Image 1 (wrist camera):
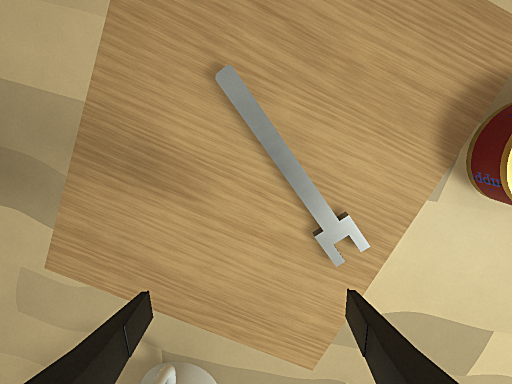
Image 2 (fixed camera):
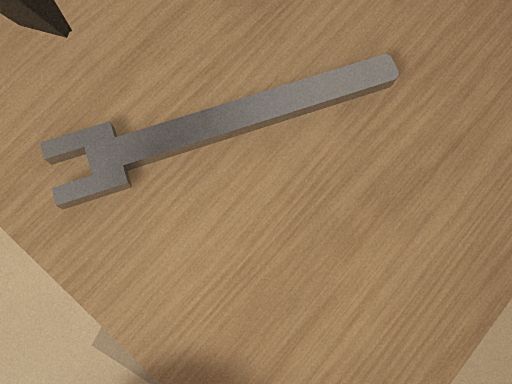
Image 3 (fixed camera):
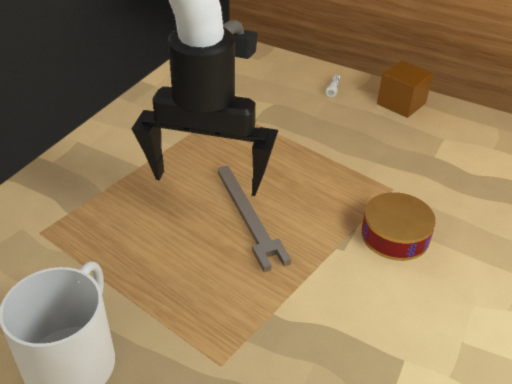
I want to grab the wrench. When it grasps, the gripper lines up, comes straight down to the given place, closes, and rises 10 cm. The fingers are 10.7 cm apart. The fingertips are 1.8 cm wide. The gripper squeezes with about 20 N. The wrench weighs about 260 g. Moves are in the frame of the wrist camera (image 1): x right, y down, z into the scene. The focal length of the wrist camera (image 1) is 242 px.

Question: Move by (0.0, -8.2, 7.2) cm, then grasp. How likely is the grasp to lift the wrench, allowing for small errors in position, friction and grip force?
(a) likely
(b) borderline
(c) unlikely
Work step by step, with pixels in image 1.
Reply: Open fingertips: (188, 168) and (314, 165)
Their height above the table: 0.4 cm
Way in: clear.
The fingers overlap it by 0.6 cm from their tips.
Width at the pads: 3.4 cm
Once gripped, the pads press on it head-on.
Weight: about 260 g
Center of mass: (298, 179), 1.4 cm horizontally from the middle of where it's gripped
The pads can hold that.
Answer: a
